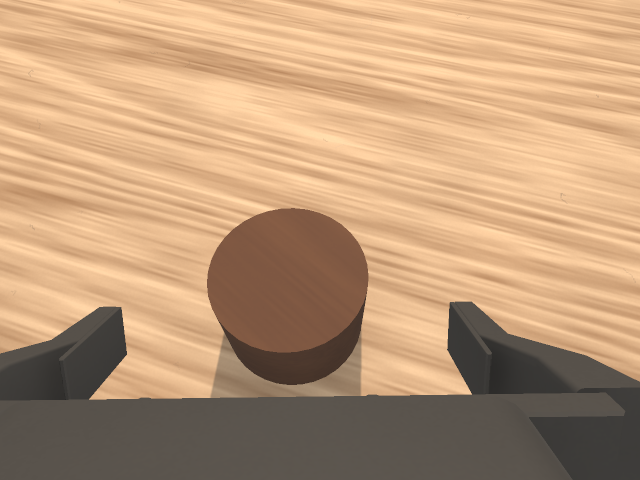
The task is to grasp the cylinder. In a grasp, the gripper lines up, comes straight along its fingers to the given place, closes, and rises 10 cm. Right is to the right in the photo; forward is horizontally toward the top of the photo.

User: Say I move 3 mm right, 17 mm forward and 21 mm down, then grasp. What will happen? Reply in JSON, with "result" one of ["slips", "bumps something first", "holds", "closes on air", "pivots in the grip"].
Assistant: {"result": "holds"}

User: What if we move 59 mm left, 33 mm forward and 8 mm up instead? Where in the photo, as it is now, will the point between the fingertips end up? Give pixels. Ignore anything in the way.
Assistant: [78, 209]

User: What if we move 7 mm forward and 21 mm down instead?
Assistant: [290, 331]
